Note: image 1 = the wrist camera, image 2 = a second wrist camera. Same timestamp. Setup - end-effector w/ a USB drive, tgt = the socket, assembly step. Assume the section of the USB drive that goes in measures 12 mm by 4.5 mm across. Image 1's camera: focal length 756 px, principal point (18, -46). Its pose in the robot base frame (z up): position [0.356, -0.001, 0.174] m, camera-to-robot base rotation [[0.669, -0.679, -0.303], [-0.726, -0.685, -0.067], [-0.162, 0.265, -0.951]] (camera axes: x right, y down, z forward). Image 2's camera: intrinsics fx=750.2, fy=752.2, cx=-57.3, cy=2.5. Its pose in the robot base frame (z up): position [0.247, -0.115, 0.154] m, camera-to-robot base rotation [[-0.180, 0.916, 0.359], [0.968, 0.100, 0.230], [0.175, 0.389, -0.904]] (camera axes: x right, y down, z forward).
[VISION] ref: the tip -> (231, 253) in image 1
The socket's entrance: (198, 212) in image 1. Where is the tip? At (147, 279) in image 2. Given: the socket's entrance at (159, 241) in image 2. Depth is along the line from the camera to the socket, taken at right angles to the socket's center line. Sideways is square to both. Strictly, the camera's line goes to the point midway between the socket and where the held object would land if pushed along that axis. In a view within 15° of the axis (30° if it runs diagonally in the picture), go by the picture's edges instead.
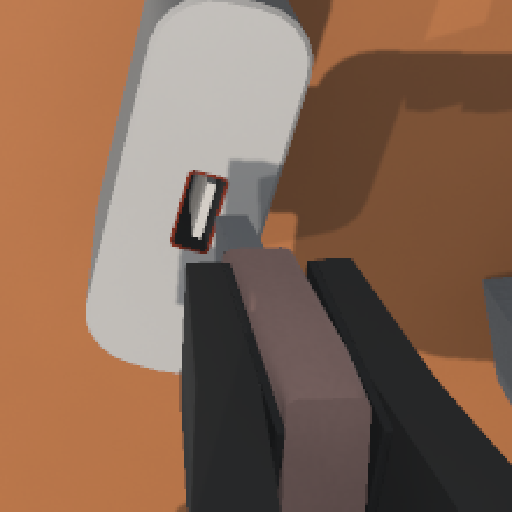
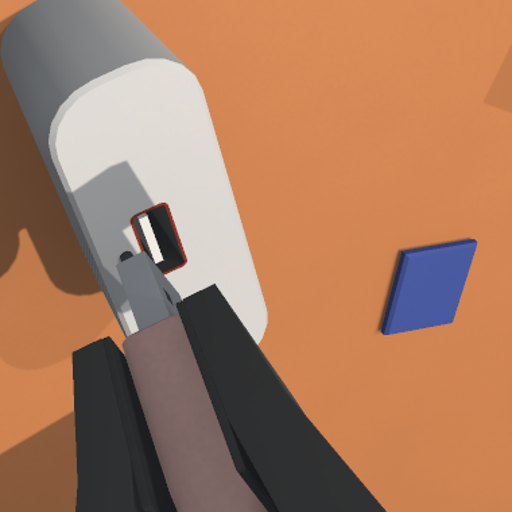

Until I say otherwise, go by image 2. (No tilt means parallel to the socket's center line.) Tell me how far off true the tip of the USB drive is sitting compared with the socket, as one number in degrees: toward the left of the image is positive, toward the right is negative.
-8°
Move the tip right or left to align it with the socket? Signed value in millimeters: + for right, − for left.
4.2
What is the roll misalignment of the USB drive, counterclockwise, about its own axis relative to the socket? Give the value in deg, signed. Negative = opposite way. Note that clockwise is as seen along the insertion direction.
13
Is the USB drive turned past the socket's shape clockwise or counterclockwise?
counterclockwise
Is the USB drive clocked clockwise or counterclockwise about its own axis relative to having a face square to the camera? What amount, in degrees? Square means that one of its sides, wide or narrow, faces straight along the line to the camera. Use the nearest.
counterclockwise, 12°
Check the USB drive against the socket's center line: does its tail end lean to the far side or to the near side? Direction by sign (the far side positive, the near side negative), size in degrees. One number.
4
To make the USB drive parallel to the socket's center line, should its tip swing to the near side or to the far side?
far side
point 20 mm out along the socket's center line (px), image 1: (209, 307)
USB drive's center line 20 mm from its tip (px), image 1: (275, 355)
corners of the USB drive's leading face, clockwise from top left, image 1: (215, 215), (247, 214), (246, 290), (214, 291)
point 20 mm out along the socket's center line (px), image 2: (228, 349)
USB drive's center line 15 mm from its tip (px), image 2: (187, 379)
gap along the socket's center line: 6.3 mm
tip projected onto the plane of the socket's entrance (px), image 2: (130, 248)
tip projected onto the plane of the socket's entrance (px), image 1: (226, 226)
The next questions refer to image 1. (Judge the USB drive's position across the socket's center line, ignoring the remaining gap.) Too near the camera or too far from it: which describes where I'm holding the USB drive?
Too far from it.
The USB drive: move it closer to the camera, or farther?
Closer
